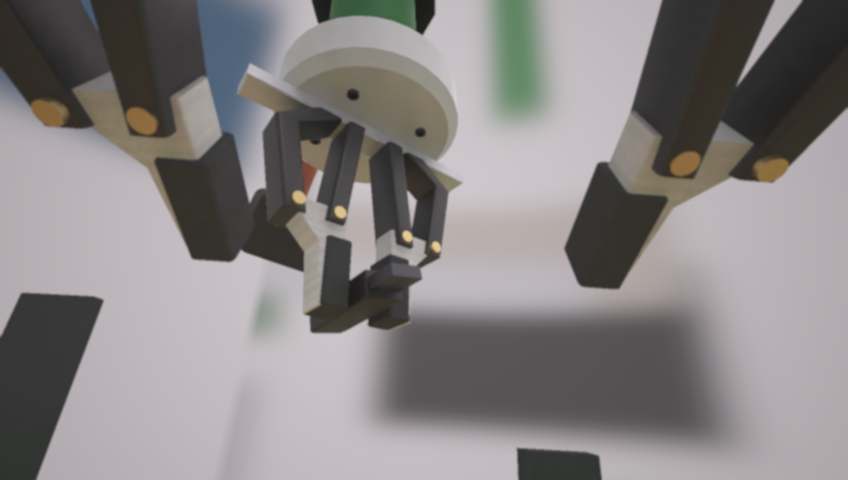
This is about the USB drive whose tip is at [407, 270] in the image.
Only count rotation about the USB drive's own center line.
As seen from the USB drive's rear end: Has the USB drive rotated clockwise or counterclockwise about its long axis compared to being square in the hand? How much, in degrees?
9° clockwise
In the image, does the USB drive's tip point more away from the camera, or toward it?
Toward
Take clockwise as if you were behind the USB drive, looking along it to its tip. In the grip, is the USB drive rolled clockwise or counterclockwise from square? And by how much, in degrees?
9° clockwise
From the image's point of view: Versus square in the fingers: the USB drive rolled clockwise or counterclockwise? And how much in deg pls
9° counterclockwise
